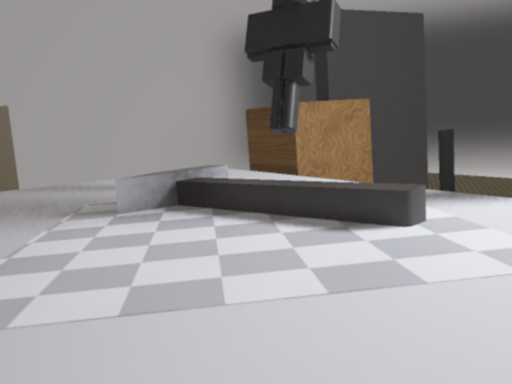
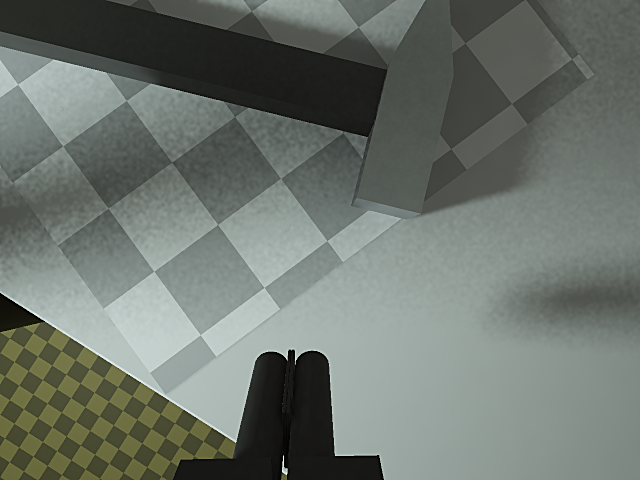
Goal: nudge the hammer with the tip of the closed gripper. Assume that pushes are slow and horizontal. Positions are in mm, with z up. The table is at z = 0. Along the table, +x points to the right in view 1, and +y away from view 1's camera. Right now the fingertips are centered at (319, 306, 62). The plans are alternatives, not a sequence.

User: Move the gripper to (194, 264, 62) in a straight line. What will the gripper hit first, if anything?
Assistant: Nothing

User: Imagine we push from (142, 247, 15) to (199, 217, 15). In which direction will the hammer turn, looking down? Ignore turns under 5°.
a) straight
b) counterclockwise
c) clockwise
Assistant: b

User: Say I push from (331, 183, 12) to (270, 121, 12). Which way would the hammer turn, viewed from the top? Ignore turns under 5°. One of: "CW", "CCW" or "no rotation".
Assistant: CW
